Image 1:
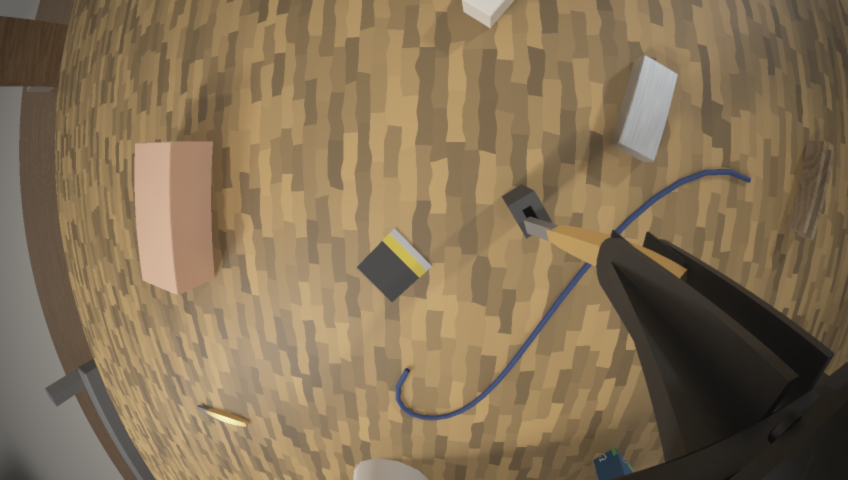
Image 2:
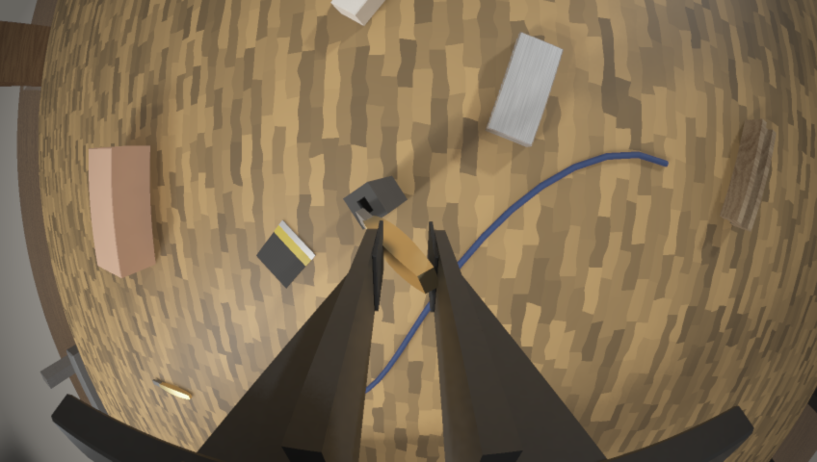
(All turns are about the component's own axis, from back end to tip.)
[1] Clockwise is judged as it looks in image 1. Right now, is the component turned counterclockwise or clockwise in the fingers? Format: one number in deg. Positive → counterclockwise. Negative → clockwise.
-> 24

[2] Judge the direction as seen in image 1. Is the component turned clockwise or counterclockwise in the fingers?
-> counterclockwise

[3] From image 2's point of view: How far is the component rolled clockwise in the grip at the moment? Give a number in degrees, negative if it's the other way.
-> -24
